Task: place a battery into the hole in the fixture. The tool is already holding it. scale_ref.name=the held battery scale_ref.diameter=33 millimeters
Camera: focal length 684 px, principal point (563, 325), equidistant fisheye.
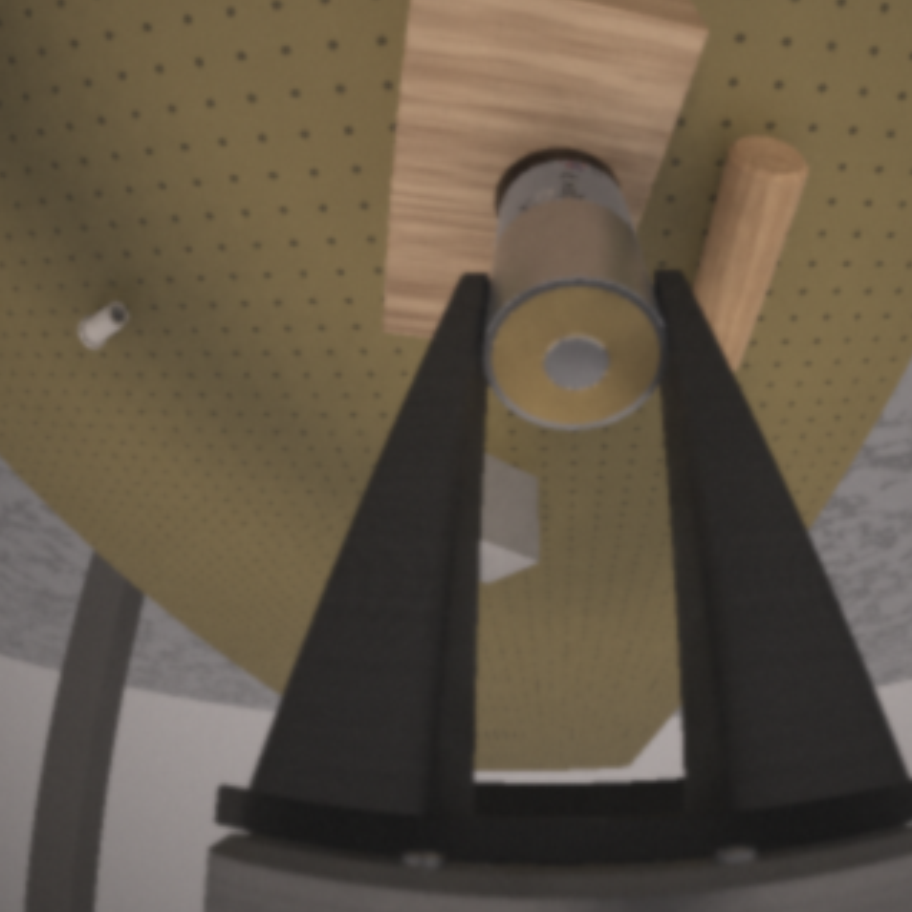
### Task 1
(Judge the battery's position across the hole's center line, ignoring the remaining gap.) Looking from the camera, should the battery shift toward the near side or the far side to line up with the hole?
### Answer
Far side
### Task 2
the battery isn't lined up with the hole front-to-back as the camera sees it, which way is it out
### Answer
forward, toward the camera
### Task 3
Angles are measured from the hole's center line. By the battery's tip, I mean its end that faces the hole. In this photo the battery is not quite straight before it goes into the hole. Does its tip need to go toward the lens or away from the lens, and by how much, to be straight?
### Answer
Toward the lens, 14°
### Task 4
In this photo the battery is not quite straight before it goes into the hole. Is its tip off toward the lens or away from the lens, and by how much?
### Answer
Away from the lens, 14°
